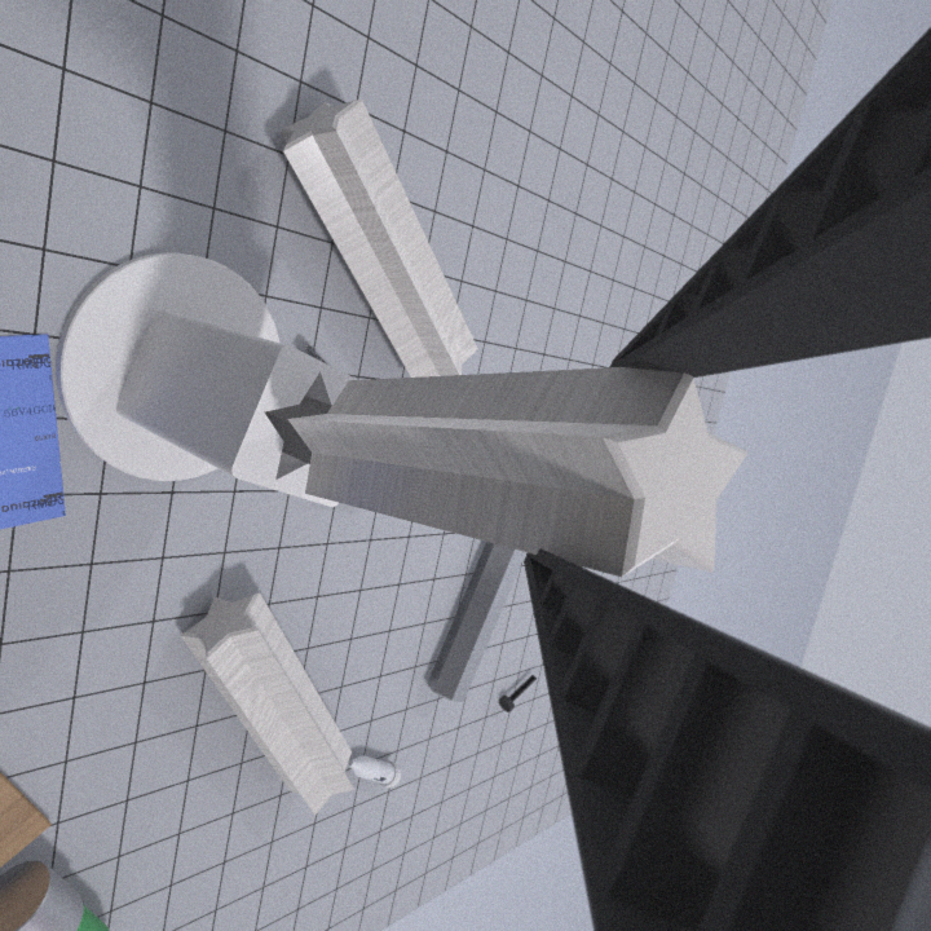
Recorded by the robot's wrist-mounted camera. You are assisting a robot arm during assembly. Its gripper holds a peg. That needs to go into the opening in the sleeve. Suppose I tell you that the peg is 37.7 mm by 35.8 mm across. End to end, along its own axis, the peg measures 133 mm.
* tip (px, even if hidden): [342, 443]
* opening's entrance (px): [312, 431]
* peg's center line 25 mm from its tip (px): [379, 447]
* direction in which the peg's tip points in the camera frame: [-0.57, -0.07, 0.82]
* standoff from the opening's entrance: 16.1 mm
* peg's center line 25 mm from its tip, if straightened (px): [394, 464]
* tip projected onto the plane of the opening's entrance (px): [312, 431]
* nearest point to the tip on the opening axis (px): [342, 443]
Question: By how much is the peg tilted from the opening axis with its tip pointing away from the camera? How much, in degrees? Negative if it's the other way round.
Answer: 16
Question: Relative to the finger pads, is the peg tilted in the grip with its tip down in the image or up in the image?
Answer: down
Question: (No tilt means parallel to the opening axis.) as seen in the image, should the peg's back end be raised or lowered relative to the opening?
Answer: it should be lowered.
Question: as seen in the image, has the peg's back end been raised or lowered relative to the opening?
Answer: it's been raised.
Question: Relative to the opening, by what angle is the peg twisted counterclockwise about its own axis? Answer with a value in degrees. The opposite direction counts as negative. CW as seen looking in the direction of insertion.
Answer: -3
